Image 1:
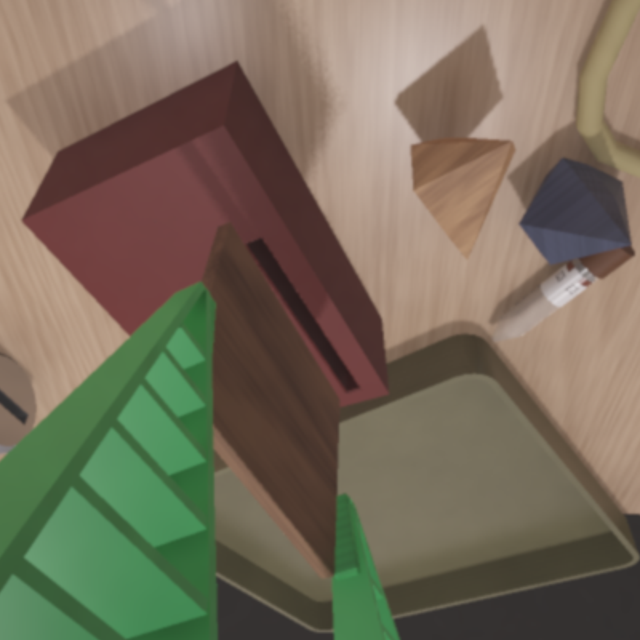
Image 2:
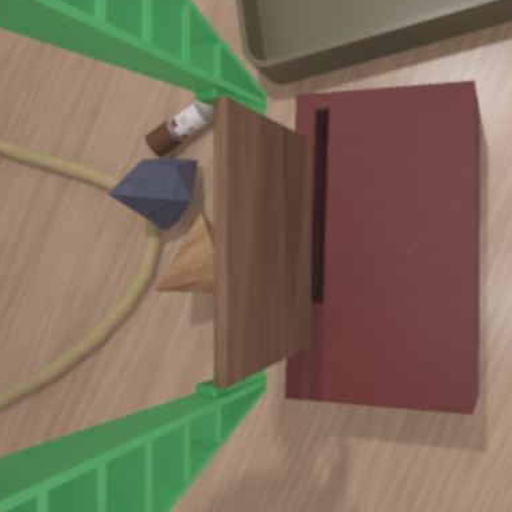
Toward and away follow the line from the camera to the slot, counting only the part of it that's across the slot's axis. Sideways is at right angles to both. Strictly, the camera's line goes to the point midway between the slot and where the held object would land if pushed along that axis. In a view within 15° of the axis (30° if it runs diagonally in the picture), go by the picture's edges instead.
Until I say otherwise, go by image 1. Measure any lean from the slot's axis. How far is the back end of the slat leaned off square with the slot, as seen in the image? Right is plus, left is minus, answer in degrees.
-3°
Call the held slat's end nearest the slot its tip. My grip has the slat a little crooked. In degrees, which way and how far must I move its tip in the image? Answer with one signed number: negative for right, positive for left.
3°
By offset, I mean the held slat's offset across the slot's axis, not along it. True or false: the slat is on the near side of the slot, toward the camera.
True
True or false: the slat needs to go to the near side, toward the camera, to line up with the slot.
False
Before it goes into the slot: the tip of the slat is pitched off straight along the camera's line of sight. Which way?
Away from the lens
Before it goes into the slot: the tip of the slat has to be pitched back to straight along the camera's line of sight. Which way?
Toward the lens
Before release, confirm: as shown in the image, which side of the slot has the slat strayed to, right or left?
Left
